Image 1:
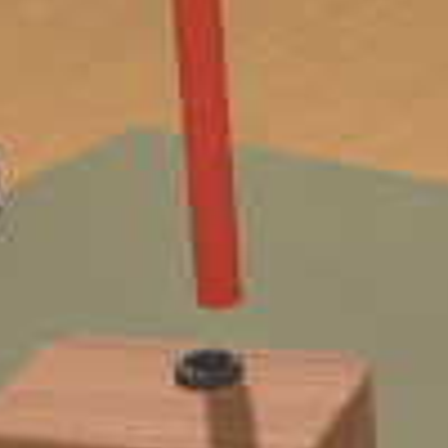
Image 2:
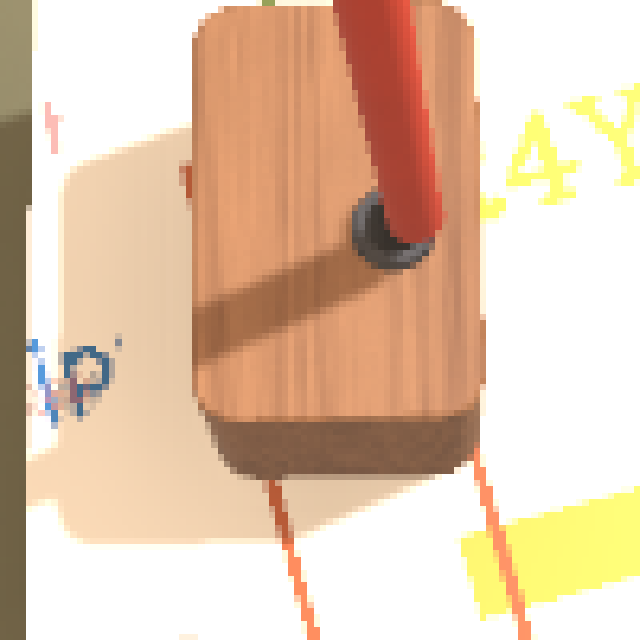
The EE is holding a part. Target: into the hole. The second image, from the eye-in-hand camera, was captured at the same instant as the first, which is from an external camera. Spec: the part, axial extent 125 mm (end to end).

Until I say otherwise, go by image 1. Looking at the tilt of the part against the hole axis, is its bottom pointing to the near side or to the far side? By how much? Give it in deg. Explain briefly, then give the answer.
If it were straight, the part would be seen about 67° from end-on
It's seen about 64° from end-on
Its rear end leans 67 - 64 = 3° to the near side, so its bottom points to the far side
Final answer: Far side, 3°
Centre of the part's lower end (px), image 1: (219, 299)
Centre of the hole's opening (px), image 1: (207, 361)
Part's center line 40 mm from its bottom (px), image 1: (199, 37)
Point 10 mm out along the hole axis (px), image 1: (201, 298)
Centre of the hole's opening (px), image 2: (393, 224)
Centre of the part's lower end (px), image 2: (414, 216)
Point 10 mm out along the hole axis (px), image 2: (392, 199)
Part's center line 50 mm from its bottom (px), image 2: (388, 86)
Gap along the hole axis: 8.9 mm
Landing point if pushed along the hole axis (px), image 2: (415, 238)
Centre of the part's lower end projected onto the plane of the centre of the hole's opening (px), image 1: (224, 355)
